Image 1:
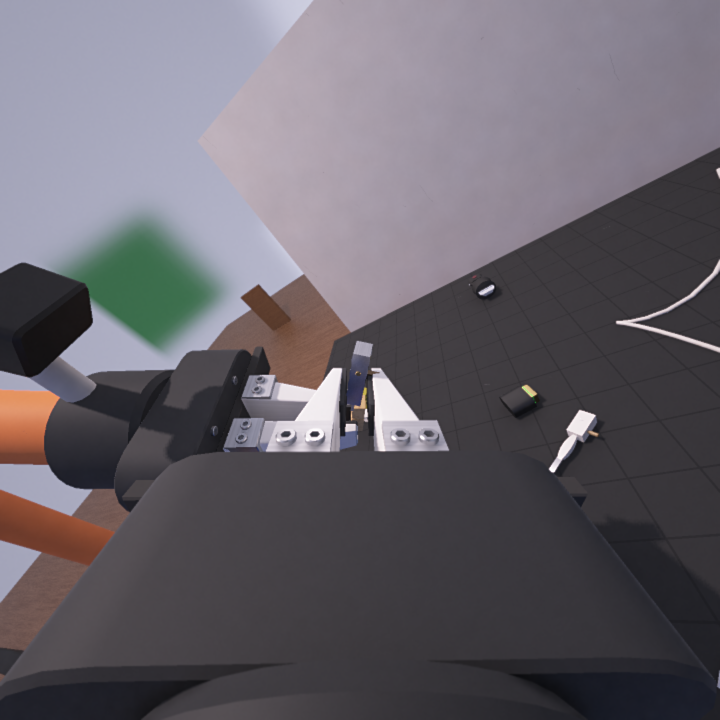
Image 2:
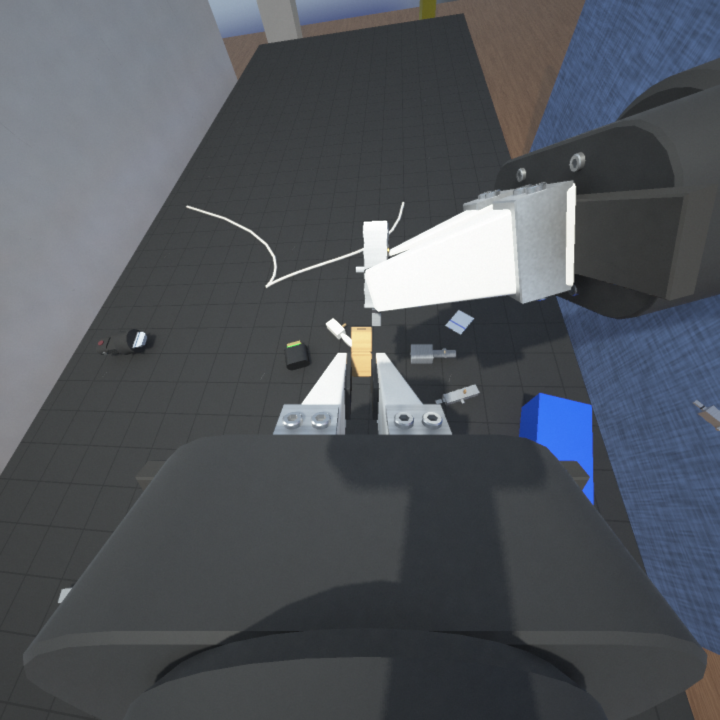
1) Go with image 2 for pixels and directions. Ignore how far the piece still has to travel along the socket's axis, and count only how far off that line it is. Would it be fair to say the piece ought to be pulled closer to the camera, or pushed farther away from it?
pushed
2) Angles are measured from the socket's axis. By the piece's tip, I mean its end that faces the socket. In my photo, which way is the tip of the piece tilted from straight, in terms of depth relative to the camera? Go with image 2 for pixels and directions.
Toward the camera
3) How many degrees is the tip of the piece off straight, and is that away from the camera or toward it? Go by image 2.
4°, toward the camera
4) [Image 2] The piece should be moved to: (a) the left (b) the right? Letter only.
a
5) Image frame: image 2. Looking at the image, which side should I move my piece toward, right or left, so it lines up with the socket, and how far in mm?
Left, 7 mm
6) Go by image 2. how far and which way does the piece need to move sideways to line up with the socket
7 mm left
